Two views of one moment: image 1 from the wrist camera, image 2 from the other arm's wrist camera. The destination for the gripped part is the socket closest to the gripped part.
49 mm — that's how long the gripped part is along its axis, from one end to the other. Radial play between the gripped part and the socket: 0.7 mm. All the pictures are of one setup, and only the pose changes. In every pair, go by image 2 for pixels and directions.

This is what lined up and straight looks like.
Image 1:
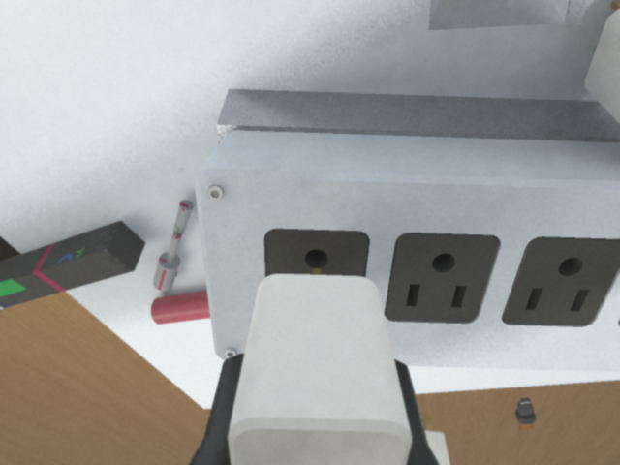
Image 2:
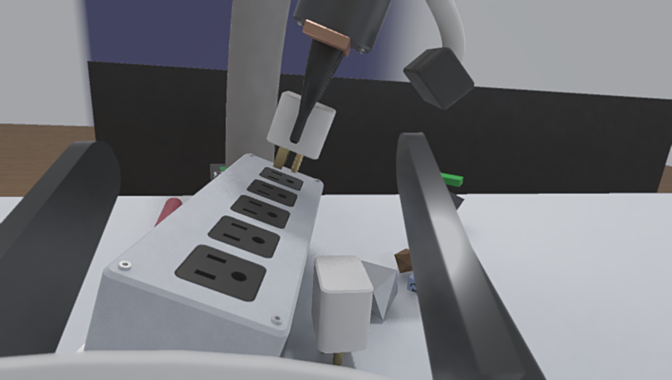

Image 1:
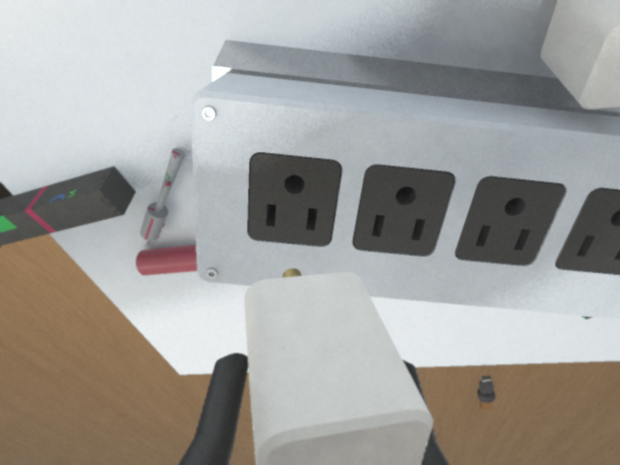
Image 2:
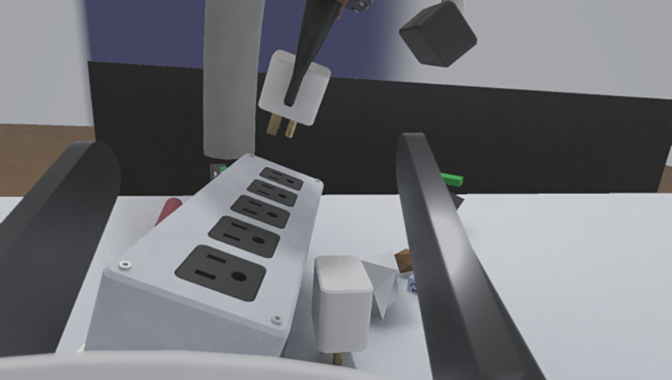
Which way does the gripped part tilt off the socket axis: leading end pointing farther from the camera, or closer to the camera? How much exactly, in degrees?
farther, 12°

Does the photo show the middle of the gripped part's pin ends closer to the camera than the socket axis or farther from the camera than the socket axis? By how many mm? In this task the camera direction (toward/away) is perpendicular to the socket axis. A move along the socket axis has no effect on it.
closer, 1.1 mm

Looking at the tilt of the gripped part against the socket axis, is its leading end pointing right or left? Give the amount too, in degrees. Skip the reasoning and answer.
right, 1°

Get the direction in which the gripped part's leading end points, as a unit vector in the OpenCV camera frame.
[-0.35, 0.81, 0.47]

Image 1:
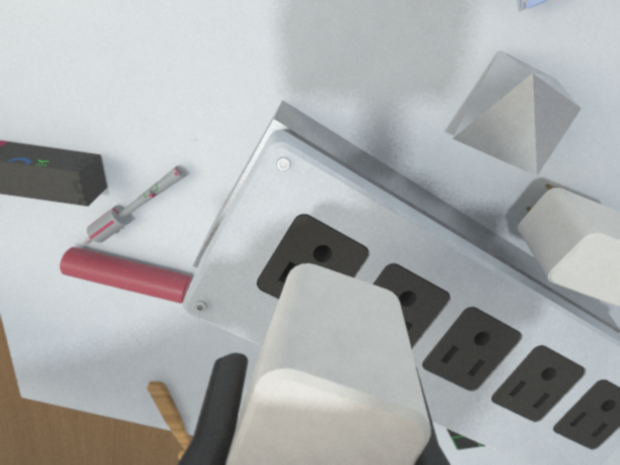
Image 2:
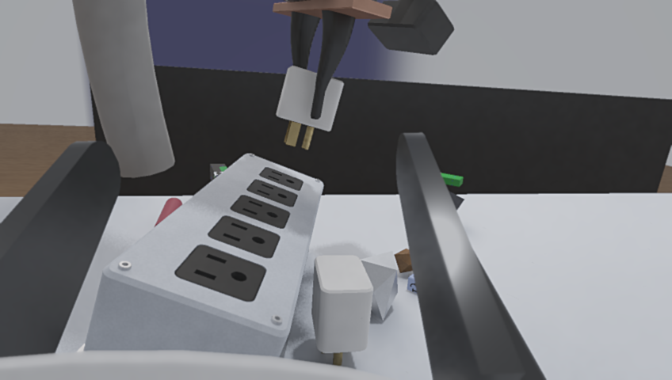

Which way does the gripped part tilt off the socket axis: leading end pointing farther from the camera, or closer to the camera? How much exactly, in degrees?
closer, 8°

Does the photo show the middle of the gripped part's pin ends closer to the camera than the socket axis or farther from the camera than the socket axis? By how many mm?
closer, 0.1 mm

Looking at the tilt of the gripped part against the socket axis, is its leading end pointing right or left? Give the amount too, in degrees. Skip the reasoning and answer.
right, 5°

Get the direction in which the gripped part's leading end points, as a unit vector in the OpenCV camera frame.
[-0.27, 0.95, 0.15]
